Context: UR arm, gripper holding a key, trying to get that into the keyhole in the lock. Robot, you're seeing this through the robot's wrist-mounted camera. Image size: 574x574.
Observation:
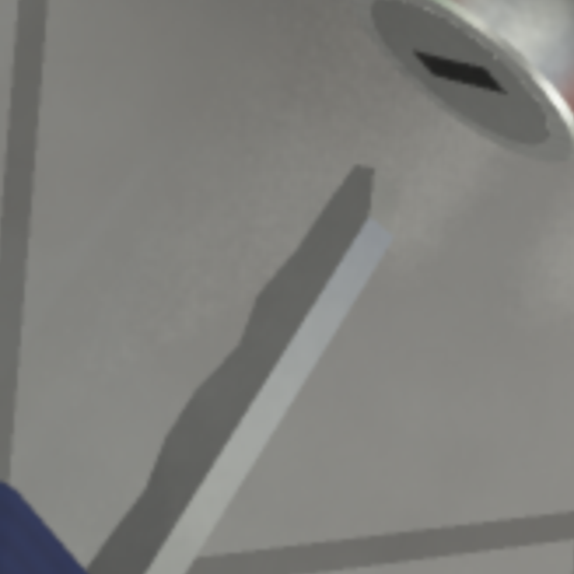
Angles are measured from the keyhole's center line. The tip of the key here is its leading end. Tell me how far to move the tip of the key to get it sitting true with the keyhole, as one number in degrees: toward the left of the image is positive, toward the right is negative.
-5°
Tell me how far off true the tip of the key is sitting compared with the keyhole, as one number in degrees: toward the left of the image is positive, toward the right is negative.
5°
